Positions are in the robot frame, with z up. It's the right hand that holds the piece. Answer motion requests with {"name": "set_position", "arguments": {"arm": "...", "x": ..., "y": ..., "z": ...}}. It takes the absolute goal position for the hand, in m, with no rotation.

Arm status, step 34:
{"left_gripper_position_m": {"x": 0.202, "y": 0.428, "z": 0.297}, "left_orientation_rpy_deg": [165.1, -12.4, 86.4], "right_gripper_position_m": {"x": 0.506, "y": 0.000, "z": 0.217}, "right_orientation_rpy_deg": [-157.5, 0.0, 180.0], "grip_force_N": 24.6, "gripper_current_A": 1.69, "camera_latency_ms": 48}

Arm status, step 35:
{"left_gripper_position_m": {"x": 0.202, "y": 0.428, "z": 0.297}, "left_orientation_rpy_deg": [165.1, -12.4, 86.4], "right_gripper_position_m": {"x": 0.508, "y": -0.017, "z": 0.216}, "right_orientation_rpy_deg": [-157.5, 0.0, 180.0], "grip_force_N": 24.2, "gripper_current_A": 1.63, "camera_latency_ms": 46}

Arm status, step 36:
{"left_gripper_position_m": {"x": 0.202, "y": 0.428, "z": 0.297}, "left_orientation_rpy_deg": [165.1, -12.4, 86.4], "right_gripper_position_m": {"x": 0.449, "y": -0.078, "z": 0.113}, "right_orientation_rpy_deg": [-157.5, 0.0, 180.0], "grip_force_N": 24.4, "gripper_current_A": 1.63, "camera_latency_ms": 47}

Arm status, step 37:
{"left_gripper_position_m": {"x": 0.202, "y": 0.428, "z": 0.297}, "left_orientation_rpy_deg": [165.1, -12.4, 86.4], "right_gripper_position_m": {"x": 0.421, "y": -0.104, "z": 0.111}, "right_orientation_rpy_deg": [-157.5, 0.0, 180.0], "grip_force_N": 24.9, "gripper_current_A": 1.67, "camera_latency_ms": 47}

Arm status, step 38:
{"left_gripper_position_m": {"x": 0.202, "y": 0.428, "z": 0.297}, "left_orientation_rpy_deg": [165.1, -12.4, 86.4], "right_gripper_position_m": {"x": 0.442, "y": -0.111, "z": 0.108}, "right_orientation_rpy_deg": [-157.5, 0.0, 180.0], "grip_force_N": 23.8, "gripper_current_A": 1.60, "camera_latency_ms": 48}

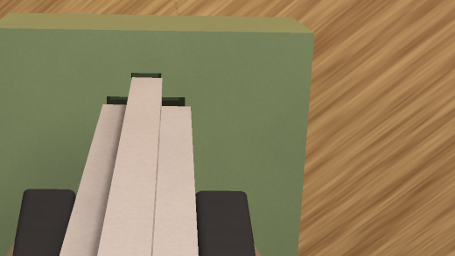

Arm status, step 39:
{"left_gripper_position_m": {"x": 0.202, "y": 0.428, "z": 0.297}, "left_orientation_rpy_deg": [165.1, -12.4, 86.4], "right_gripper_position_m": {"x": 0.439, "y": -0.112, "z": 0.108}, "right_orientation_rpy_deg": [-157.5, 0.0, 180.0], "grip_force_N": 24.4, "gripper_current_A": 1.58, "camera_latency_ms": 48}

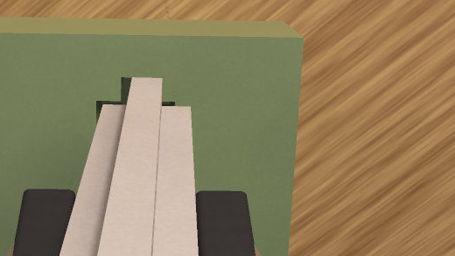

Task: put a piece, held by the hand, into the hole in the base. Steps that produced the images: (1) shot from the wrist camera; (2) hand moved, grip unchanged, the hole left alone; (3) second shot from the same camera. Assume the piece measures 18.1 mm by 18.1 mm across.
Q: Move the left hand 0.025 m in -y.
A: {"name": "set_position", "arguments": {"arm": "left", "x": 0.202, "y": 0.403, "z": 0.297}}
